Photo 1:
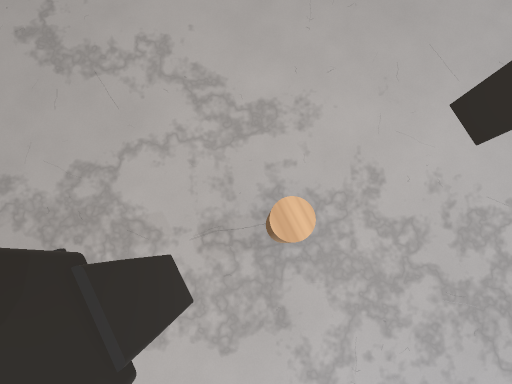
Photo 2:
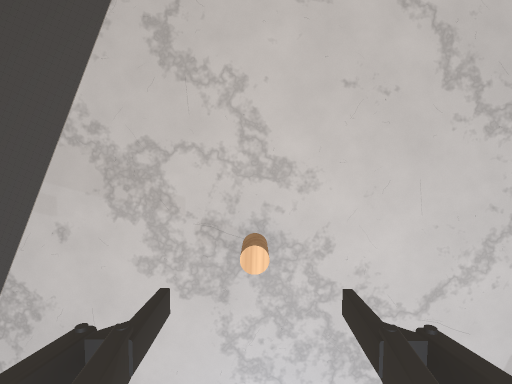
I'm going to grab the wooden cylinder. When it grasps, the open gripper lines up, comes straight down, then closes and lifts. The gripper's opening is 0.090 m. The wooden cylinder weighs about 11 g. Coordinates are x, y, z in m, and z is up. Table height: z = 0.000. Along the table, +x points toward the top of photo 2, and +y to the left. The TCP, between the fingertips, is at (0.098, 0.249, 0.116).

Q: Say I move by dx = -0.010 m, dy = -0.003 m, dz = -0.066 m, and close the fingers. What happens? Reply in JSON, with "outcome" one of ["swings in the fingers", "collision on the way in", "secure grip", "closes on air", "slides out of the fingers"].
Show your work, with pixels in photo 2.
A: Open fingertips: (199, 275) and (320, 276)
Their height above the table: 0.050 m
Way in: clear.
Between the pads: nothing. They close 0.005 m short of it.
Answer: {"outcome": "closes on air"}

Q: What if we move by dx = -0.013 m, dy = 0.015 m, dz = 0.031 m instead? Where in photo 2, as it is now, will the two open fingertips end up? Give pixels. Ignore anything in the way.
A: (114, 361) and (326, 362)

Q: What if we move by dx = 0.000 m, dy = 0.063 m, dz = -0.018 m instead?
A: (71, 287) and (225, 288)

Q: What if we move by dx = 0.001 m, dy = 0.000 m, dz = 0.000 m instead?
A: (169, 298) and (341, 299)
